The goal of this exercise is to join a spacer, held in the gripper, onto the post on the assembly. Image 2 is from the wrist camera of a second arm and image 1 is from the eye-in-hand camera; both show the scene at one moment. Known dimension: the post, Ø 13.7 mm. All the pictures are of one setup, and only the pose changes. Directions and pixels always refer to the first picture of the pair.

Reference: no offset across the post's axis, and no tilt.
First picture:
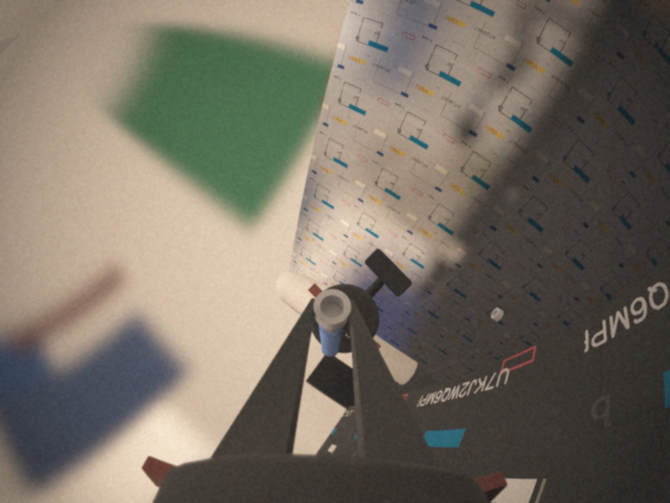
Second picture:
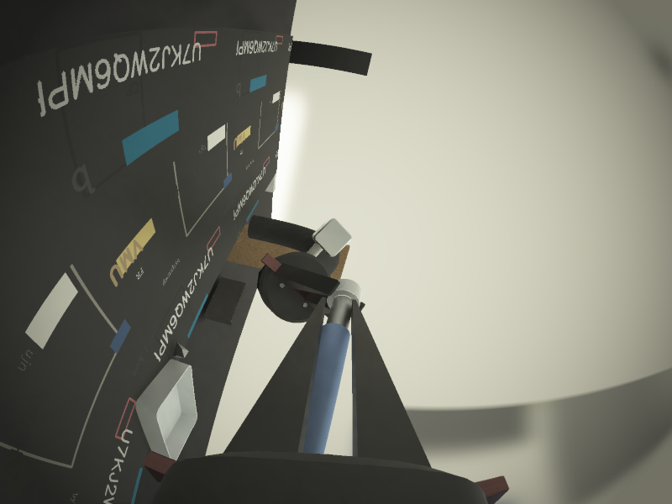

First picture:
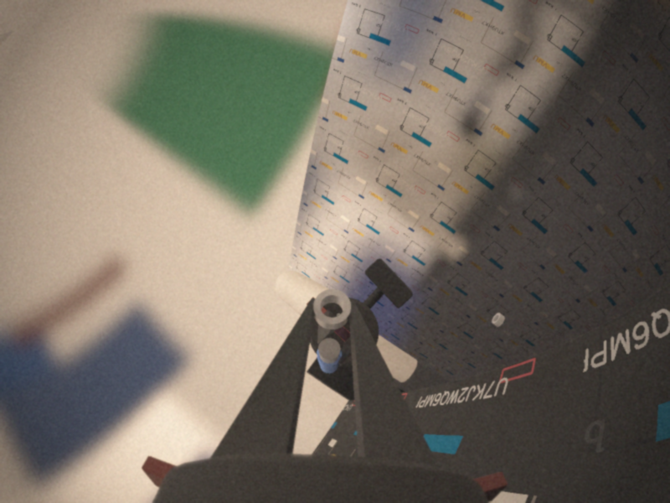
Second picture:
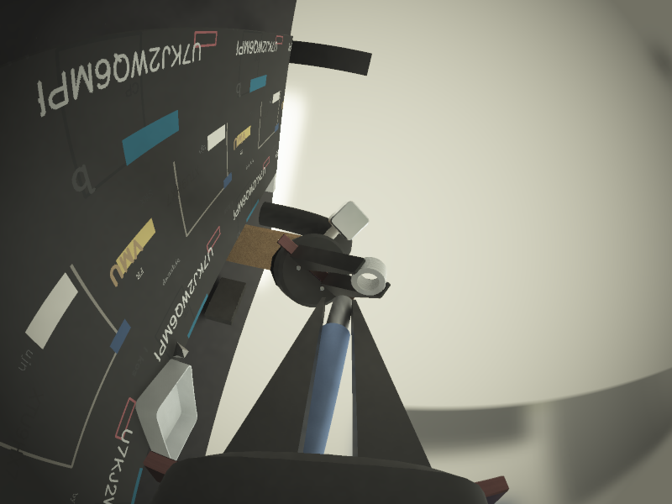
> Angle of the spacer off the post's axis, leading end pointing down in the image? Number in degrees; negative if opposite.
+3
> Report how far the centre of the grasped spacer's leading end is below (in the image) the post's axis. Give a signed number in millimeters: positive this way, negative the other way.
-22.6
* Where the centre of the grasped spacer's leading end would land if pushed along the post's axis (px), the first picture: (331, 314)
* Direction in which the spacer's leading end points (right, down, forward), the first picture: [-0.02, 0.53, 0.85]
